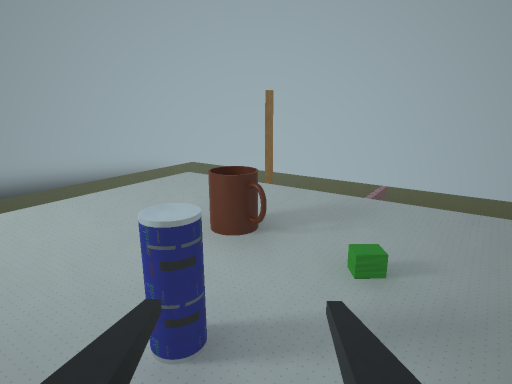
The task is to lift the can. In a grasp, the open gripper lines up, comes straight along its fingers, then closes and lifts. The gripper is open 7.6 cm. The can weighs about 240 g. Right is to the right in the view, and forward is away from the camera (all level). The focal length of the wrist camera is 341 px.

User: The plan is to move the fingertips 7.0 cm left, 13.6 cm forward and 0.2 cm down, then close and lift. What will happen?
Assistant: It's held firmly, and lifts cleanly.
